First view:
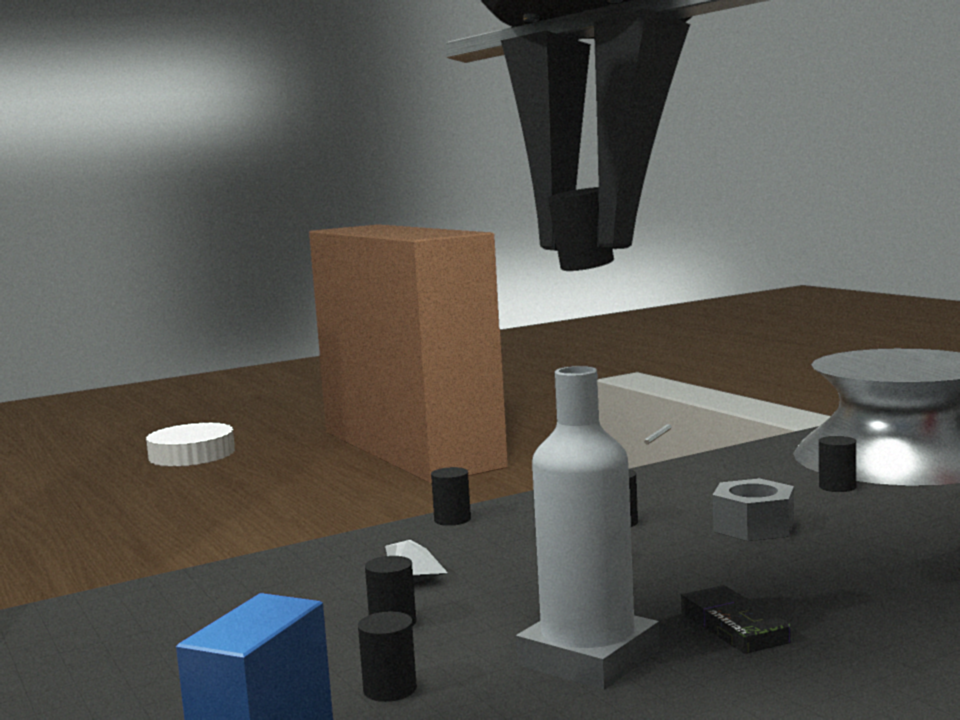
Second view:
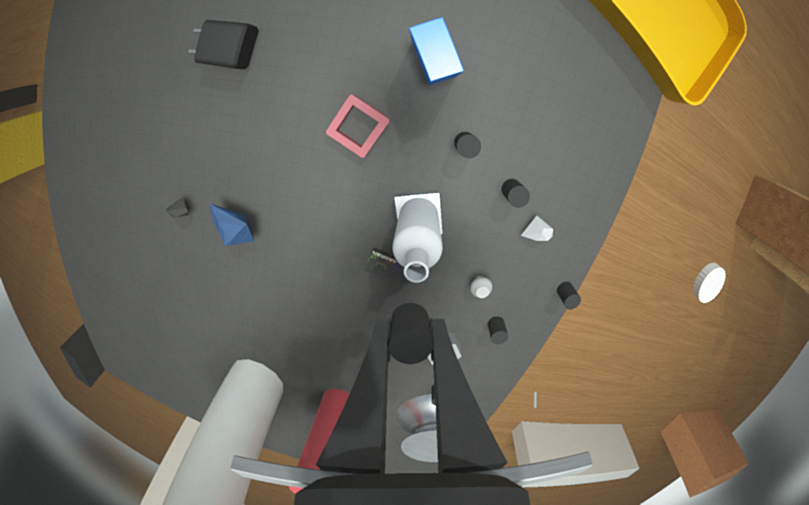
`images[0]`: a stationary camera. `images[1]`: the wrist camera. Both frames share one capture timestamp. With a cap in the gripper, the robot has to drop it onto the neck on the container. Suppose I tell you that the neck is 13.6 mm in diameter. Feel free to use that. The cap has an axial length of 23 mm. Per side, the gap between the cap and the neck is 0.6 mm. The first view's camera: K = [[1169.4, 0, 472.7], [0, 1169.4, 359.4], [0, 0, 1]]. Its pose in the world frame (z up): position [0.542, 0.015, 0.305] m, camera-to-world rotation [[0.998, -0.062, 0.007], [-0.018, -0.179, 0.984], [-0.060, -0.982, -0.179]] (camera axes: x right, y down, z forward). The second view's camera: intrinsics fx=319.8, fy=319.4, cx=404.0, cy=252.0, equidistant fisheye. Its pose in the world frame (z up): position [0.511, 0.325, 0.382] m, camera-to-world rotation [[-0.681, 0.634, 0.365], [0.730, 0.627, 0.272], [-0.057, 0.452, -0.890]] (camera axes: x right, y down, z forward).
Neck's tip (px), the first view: (575, 370)
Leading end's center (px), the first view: (587, 264)
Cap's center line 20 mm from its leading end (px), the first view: (576, 203)
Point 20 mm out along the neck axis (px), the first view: (573, 308)
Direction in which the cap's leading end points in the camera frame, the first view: [0.19, 0.95, 0.24]
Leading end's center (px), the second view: (410, 318)
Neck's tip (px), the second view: (416, 272)
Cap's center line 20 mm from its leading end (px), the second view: (410, 343)
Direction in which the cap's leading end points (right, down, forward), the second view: [0.01, -0.32, 0.95]
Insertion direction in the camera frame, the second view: [0.06, -0.45, 0.89]
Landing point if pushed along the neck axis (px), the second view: (412, 280)
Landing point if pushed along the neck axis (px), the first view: (591, 367)

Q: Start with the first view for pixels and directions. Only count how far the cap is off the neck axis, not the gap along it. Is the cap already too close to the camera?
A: No

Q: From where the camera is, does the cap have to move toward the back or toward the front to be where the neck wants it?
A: front

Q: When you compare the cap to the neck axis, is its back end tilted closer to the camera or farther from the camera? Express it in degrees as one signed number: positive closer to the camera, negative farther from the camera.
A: 4

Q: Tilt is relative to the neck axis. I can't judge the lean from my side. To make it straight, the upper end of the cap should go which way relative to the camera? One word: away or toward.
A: away

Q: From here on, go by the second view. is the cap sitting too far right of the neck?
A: no

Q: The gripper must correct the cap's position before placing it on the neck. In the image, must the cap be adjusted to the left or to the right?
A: To the right
